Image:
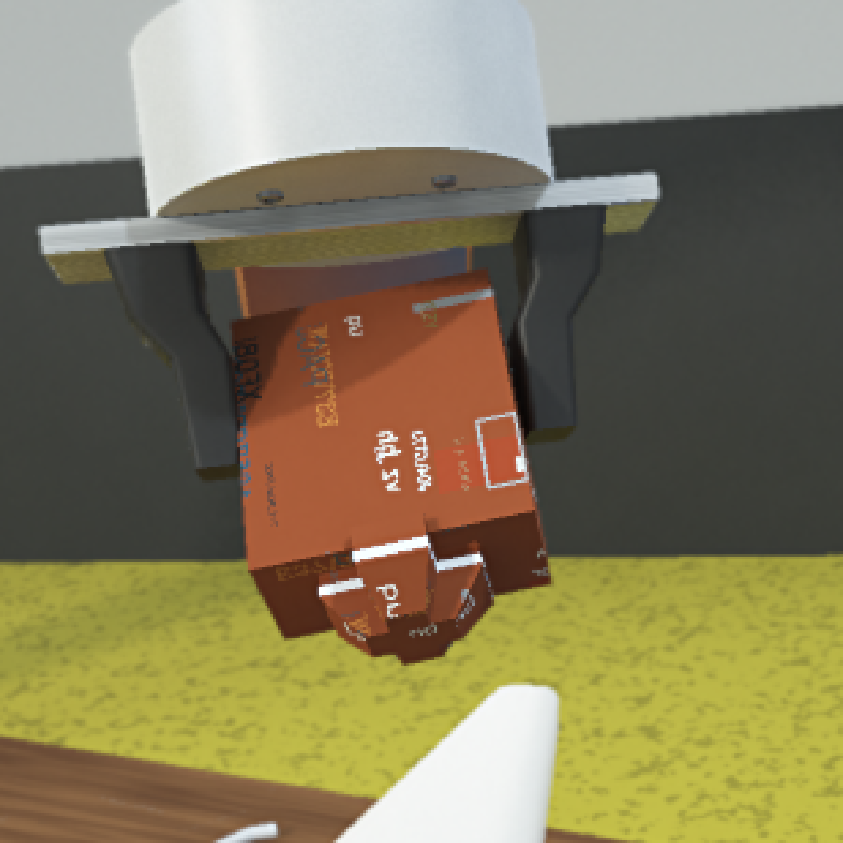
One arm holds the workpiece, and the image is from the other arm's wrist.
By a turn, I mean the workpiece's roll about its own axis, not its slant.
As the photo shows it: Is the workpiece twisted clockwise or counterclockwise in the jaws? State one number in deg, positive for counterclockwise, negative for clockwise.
10
